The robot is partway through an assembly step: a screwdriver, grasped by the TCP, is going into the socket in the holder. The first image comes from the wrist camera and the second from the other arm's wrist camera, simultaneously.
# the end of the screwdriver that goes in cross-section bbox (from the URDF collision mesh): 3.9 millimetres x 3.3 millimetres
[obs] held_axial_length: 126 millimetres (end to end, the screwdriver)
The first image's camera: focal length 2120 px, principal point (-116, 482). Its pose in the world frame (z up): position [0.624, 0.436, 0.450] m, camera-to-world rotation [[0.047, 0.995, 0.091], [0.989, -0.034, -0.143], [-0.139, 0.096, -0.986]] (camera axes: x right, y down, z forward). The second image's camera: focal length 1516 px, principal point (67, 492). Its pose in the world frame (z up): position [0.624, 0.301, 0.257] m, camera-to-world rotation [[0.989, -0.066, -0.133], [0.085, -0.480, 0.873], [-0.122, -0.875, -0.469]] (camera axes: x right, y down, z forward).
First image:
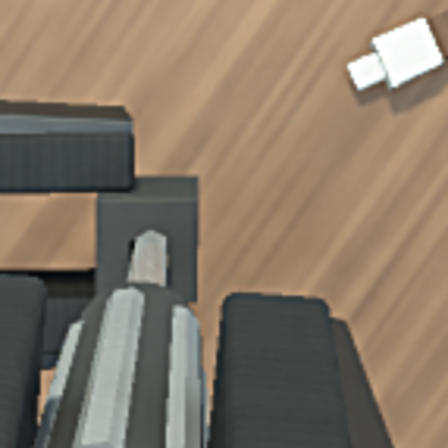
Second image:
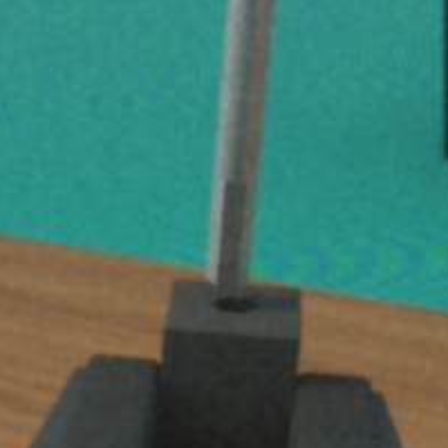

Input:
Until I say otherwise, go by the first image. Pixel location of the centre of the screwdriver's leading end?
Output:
(151, 246)

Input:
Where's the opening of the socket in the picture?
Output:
(146, 251)

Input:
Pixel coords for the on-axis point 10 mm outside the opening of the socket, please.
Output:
(144, 265)

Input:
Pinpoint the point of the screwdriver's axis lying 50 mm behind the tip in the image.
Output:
(140, 324)

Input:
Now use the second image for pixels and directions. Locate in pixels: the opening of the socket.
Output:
(234, 305)

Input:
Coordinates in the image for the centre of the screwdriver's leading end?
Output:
(226, 281)

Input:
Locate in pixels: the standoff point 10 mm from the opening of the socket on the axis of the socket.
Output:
(244, 199)

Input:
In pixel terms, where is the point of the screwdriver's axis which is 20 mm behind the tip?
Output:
(246, 60)

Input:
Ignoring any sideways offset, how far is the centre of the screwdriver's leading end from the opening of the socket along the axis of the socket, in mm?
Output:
2.0 mm

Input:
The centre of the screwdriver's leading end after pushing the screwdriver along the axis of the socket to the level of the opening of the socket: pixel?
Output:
(224, 301)

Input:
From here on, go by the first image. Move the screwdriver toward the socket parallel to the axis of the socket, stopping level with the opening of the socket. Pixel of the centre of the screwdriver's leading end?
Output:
(151, 243)
